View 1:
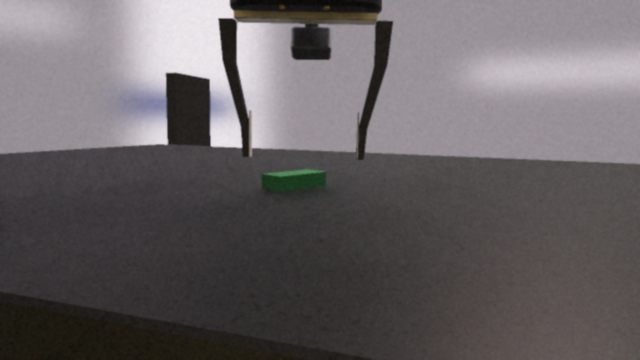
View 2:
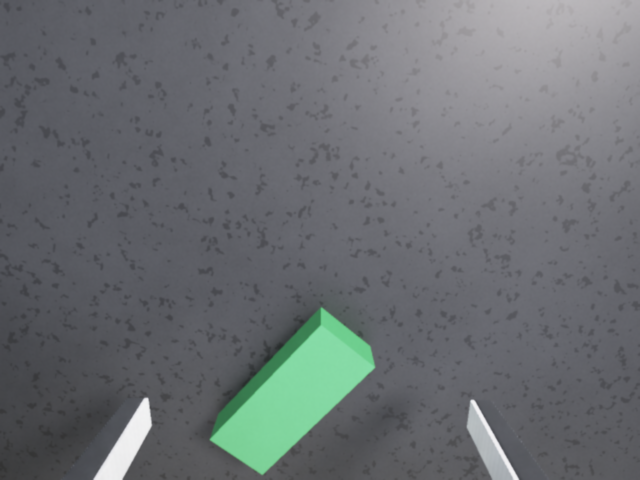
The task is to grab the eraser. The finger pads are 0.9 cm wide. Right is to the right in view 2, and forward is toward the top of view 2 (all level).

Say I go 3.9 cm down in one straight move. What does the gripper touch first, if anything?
The table
